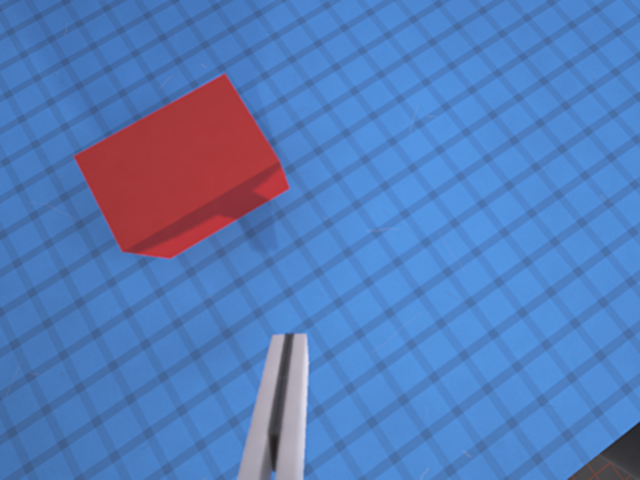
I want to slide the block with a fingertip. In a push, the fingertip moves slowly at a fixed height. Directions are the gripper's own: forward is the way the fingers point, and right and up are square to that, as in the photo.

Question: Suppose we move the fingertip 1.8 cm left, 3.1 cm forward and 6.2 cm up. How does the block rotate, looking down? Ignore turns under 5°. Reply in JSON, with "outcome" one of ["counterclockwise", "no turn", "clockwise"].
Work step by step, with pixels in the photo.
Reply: The push goes from (290, 347) to (230, 125).
In the photo, it goes mostly up.
The center of mass is at (195, 174). Projected to the push's height, it's at (185, 166).
The push's line passes right of the center of mass.
Pushing up, right of the center of mass, turns it counterclockwise.
Answer: {"outcome": "counterclockwise"}

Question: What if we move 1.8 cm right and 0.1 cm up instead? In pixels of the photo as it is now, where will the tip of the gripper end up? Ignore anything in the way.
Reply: (354, 343)

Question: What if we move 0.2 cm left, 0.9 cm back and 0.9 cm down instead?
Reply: (281, 398)

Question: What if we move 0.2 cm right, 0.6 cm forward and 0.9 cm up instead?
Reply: (298, 307)

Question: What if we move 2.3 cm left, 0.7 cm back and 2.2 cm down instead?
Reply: (214, 428)
